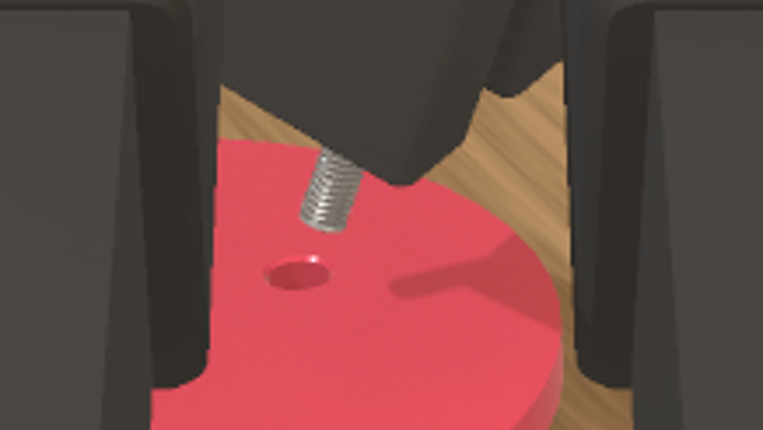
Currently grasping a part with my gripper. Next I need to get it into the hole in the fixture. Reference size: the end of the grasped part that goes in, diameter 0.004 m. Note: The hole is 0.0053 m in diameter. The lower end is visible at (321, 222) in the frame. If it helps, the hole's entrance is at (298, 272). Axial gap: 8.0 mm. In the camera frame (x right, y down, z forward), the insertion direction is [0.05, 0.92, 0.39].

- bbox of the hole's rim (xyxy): [266, 257, 331, 287]
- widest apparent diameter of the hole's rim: 65 px
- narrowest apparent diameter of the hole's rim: 30 px
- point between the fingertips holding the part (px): (385, 62)
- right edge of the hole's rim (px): (331, 270)
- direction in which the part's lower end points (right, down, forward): [-0.31, 0.90, 0.30]
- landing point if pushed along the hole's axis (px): (327, 310)
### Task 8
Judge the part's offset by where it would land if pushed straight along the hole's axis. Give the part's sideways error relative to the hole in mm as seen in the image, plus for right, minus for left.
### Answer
+2.1 mm
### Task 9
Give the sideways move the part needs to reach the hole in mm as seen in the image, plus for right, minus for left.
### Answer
-2.1 mm
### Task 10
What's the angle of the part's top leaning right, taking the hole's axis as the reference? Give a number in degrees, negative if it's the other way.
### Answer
21
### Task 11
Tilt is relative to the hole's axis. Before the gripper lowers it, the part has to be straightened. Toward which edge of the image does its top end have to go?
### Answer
Left
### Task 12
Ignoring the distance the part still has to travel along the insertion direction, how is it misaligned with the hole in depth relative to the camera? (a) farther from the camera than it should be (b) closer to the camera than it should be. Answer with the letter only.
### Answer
b
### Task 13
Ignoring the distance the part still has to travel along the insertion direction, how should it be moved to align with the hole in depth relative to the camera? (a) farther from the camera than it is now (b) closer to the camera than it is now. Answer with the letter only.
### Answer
a
